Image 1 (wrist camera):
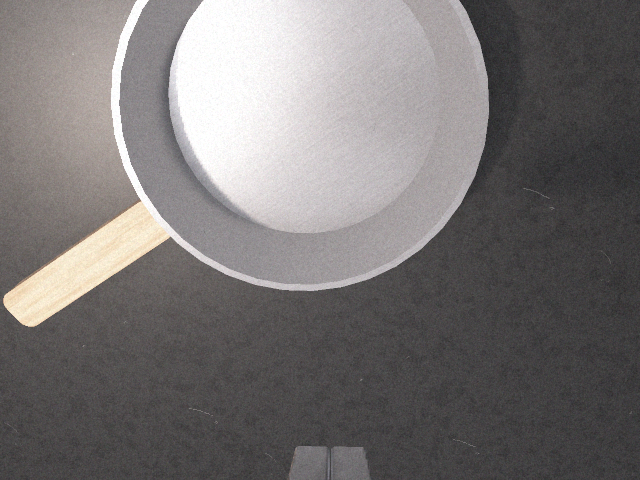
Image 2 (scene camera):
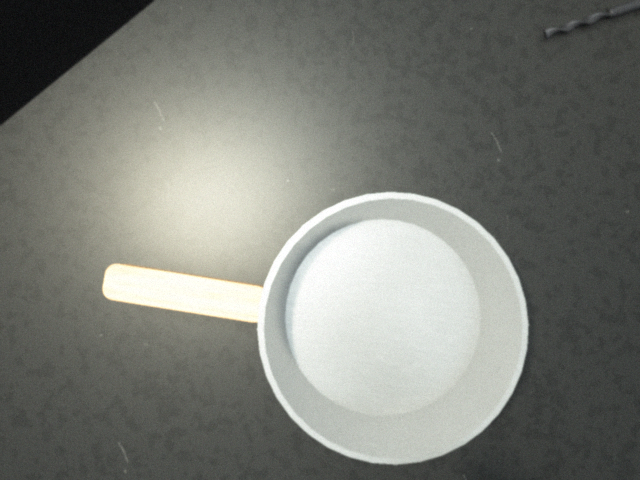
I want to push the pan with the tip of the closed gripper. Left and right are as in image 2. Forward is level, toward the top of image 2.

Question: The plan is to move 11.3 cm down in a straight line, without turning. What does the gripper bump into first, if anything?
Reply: Nothing
